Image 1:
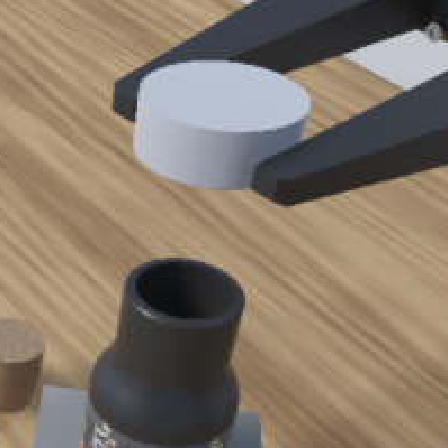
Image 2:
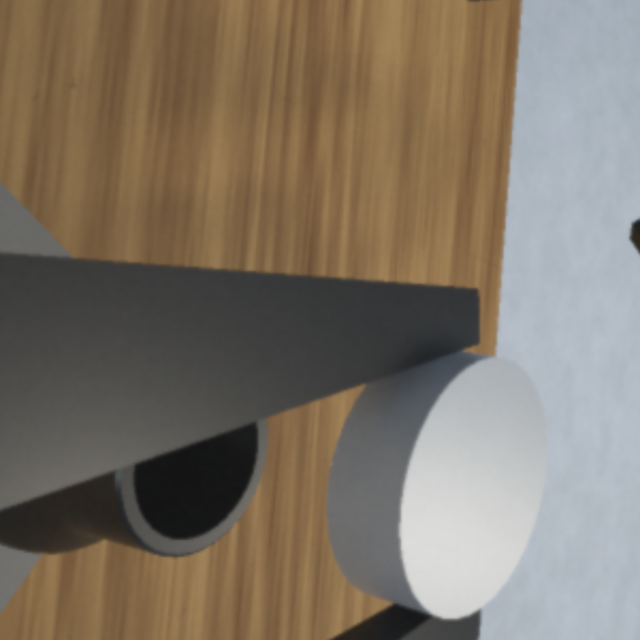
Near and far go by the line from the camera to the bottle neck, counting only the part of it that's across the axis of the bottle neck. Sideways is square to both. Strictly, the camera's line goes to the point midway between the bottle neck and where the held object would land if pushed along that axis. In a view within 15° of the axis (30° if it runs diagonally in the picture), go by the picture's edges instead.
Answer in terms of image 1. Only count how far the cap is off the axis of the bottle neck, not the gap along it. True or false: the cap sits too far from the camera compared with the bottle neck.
False
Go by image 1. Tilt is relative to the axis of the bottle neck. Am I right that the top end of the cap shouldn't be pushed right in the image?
No
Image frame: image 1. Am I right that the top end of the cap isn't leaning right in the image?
Yes
